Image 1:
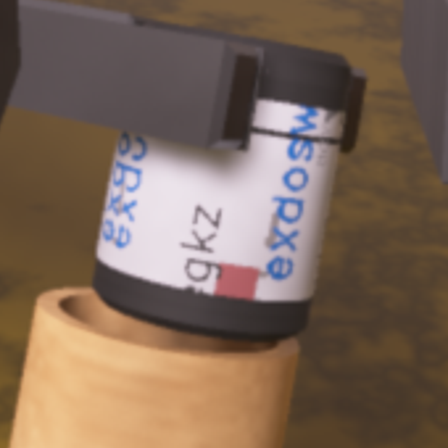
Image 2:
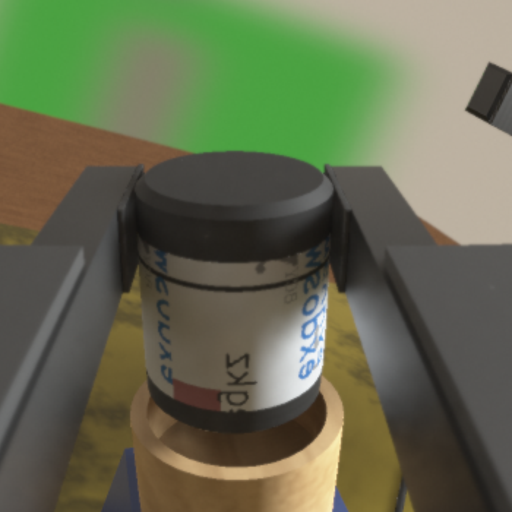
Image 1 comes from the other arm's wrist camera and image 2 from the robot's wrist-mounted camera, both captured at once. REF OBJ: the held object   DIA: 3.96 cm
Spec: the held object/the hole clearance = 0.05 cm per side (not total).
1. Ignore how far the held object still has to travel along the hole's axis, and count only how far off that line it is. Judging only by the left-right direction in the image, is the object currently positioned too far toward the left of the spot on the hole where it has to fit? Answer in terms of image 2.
Yes
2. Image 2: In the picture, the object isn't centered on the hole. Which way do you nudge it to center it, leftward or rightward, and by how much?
Rightward, 1 mm
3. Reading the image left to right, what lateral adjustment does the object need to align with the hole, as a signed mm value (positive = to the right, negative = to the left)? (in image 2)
+1 mm
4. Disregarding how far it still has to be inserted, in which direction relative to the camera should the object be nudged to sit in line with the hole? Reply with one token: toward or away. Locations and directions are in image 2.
toward
